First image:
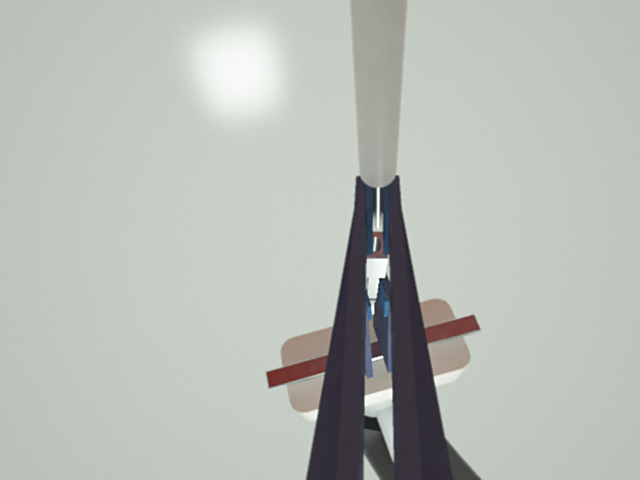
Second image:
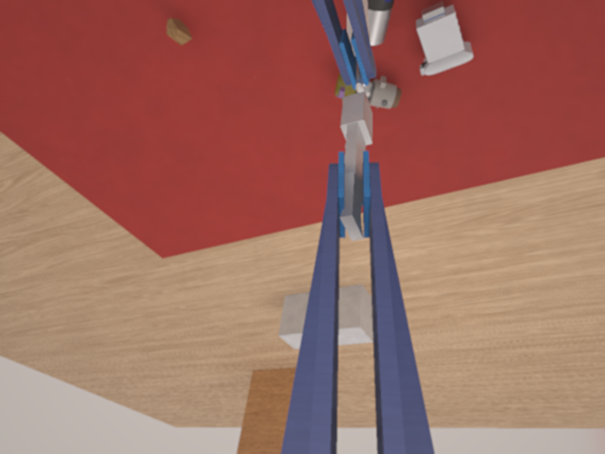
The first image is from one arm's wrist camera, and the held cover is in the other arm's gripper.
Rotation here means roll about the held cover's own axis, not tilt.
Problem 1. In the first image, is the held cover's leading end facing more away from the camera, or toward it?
toward
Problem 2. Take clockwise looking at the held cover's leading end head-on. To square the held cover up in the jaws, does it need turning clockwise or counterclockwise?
counterclockwise
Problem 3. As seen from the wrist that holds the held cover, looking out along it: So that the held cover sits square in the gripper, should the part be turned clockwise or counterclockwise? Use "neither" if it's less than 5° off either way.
clockwise
